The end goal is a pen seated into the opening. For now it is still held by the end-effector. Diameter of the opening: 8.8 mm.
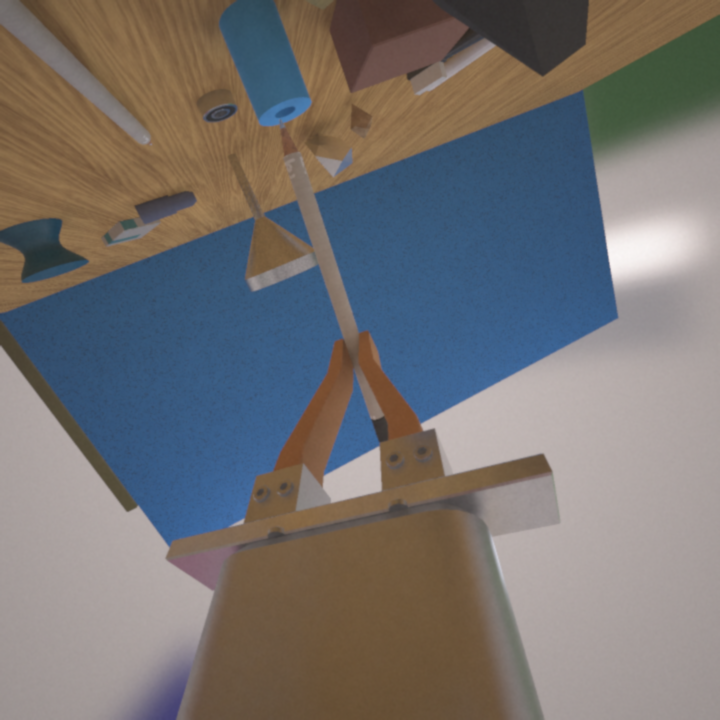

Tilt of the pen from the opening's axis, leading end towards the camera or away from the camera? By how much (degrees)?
away, 1.4°
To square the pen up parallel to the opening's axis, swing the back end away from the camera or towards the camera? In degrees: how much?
away, 1.4°
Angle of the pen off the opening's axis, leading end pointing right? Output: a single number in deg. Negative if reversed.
4.1
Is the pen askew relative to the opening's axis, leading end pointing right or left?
right
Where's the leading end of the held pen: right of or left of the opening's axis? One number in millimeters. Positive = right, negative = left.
-2.9
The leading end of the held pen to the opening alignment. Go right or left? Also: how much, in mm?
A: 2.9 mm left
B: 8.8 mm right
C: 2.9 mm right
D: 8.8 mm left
C
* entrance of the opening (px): [285, 112]
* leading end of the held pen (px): [280, 119]
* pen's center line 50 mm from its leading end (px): [322, 246]
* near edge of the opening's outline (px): [283, 108]
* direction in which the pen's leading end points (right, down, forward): [-0.30, -0.91, -0.29]
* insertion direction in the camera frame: [-0.36, -0.88, -0.31]
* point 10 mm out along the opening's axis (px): [296, 139]
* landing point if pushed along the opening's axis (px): [278, 114]
